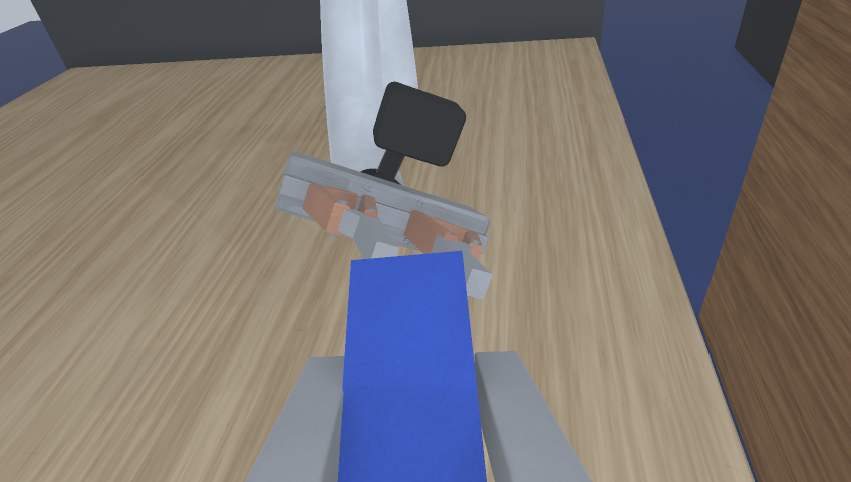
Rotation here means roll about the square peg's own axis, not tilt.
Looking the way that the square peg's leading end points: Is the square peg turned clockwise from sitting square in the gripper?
No
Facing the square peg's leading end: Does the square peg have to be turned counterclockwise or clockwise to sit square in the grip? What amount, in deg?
Counterclockwise, 6°
